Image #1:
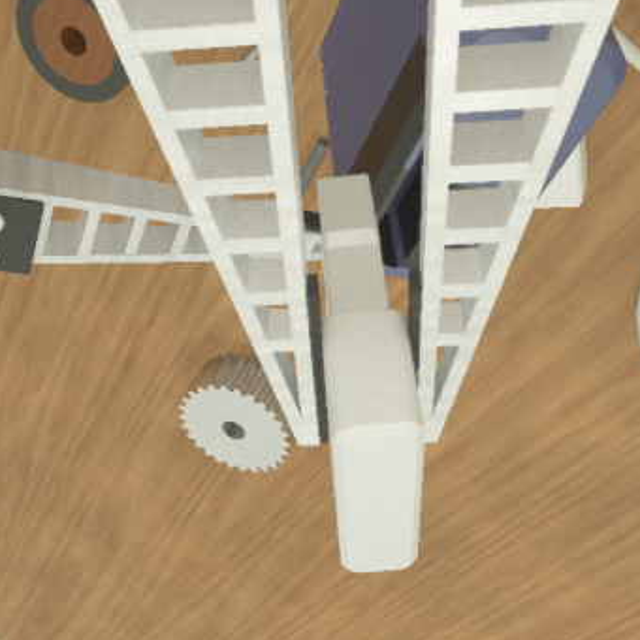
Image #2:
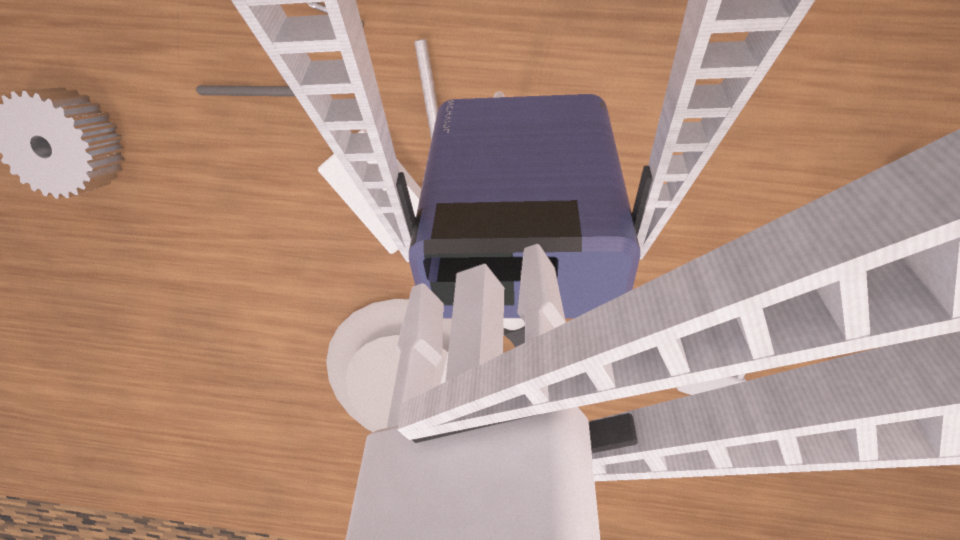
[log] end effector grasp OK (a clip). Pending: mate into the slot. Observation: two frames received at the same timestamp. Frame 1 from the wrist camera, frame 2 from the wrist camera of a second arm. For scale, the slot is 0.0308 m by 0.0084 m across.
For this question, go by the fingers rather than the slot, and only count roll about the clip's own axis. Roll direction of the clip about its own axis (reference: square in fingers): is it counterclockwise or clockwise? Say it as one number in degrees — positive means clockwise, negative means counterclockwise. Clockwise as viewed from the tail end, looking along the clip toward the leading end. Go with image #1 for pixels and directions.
0
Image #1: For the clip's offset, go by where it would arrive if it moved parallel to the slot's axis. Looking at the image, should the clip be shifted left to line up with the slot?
No
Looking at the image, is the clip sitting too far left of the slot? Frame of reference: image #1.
Yes
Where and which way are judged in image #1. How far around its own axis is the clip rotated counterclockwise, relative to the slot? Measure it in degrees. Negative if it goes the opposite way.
25
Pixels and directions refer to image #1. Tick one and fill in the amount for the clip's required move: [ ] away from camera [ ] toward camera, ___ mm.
Away from camera, 7 mm
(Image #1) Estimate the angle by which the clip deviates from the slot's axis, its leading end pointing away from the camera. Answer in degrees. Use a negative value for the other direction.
0
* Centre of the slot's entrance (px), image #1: (418, 200)
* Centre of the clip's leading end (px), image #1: (345, 246)
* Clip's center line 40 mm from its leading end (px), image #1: (372, 457)
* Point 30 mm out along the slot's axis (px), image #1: (443, 331)
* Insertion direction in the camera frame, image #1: [-0.03, -0.80, 0.59]
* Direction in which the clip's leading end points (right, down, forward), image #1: [-0.04, -0.81, 0.59]
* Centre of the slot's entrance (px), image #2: (490, 269)
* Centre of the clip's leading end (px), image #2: (480, 278)
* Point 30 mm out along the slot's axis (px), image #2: (485, 385)
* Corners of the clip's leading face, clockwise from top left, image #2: (410, 287), (538, 243), (555, 269), (432, 308)
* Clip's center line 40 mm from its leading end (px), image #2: (466, 502)
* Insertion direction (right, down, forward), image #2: [0.05, -0.74, 0.68]
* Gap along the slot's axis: 16 mm
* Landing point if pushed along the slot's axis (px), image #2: (484, 222)
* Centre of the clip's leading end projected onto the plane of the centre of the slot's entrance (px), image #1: (337, 180)
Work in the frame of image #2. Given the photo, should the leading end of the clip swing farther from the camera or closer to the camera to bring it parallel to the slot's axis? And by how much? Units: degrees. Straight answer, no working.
Farther, 1°
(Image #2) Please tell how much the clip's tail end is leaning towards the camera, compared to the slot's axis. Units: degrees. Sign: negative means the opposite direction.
-1
